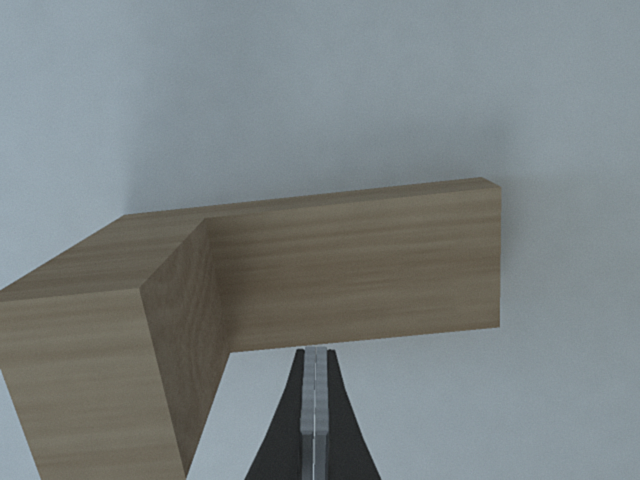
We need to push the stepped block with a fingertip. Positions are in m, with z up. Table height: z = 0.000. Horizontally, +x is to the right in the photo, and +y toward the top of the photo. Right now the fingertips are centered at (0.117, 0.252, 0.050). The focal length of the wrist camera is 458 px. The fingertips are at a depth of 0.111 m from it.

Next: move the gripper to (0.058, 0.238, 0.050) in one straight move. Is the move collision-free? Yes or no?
No

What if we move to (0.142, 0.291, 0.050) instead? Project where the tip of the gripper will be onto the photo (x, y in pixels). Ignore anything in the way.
(431, 212)

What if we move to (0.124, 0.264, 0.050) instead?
(345, 323)

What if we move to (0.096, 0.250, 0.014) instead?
(250, 310)

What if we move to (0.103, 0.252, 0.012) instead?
(273, 300)
